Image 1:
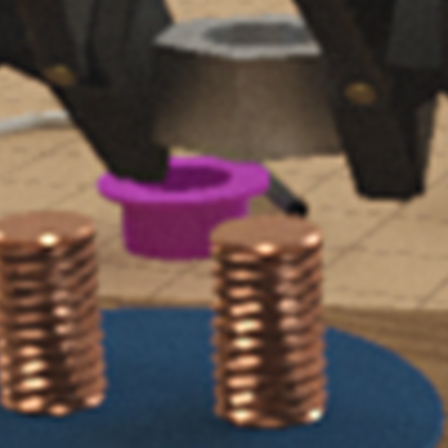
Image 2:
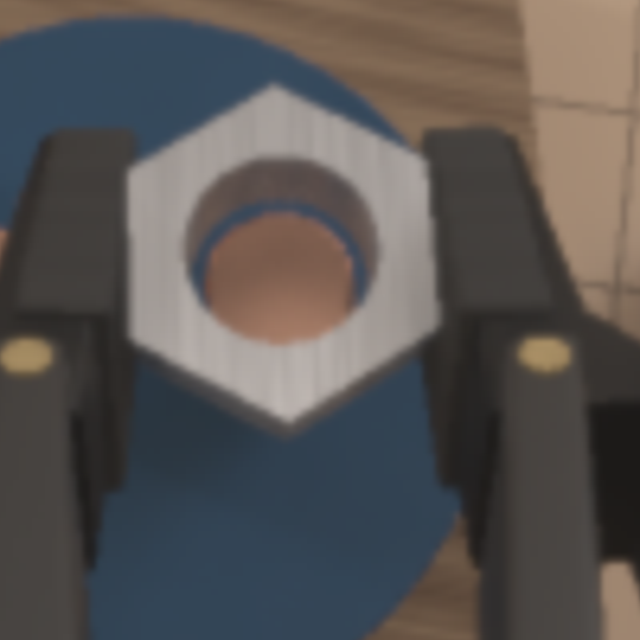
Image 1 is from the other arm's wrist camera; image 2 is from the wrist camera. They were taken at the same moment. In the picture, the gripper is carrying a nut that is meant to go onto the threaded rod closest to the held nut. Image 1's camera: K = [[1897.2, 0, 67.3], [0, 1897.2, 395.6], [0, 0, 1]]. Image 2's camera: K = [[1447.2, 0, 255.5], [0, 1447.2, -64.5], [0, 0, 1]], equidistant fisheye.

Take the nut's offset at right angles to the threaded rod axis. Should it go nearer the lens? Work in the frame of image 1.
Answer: No
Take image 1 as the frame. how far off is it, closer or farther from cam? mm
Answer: closer, 4.3 mm
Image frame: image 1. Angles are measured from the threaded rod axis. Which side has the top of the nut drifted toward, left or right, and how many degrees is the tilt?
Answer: Right, 2°
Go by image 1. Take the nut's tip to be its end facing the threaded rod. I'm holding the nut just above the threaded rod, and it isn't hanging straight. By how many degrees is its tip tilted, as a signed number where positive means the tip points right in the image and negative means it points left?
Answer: -2°
